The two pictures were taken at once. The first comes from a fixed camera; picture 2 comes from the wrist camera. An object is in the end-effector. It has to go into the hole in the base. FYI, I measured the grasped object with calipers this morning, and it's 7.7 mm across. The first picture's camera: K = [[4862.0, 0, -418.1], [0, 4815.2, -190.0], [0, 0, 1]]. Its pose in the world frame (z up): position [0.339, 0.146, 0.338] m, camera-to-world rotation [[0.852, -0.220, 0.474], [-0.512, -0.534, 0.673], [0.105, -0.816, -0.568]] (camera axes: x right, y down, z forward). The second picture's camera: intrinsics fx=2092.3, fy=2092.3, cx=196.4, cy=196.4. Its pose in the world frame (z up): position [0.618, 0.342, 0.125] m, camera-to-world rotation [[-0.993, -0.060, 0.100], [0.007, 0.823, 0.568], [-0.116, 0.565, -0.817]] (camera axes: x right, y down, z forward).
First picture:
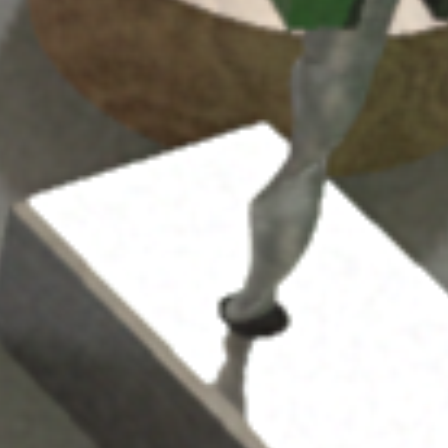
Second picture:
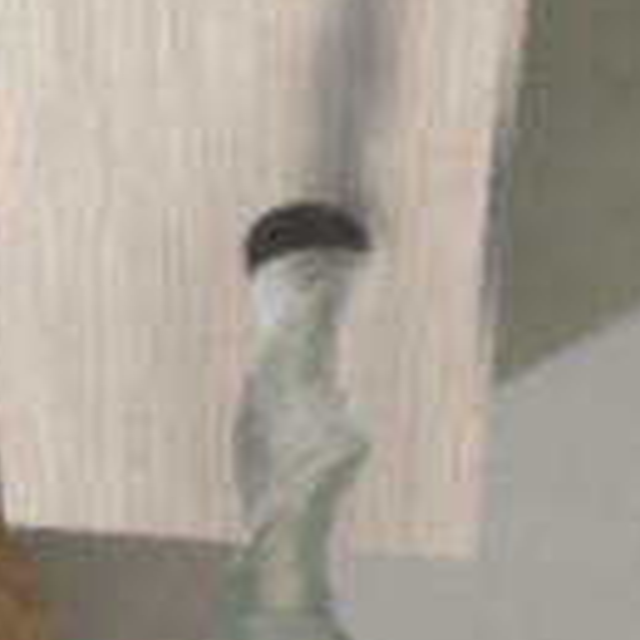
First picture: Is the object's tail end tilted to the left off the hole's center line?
no
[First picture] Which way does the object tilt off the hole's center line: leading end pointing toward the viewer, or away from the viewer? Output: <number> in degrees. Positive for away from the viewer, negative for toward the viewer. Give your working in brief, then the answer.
Leading end at [252, 302]
30 mm back along its center line: [322, 99]
If it were straight, that would be at [307, 75]
The difference has a component of 17.9 px toward the viewer
At about 5.93 px/mm, that's 17.9 / 5.93 = 3.0 mm
Its tail end leans asin(3.0 / 30) = 6° that way, so its leading end points away from the viewer
=> 6
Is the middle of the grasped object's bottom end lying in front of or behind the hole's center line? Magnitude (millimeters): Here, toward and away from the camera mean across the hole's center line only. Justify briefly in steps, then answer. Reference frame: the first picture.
The first picture: leading end at [252, 302], hole at [253, 314]
The second picture: leading end at [317, 273], hole at [307, 255]
Let g be the gap along the axis, d the offset away from the first picture's camera, and s the offset to the right in the first picture
s ≈ -0.4 mm
In the first picture it looks 1.1 mm out along the axis: 0.78 g + 0.63 d = 1.1
In the second picture it looks 0.7 mm across the axis (right is positive): -0.67 d - 0.75 s = 0.7
Solving: g = 1.9 mm, d = -0.6 mm
=> in front, 0.6 mm
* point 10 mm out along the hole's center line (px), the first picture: [271, 240]
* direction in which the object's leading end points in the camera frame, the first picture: [-0.14, 0.74, 0.66]
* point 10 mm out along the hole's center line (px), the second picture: [294, 355]
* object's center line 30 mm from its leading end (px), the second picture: [293, 576]
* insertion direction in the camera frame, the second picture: [0.12, -0.56, 0.82]
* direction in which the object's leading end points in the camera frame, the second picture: [0.09, -0.47, 0.88]
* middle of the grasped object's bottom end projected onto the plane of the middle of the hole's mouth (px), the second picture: [319, 254]
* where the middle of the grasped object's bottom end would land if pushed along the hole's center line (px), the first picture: [248, 317]
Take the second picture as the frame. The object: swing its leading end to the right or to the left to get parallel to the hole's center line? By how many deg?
right, 1 deg
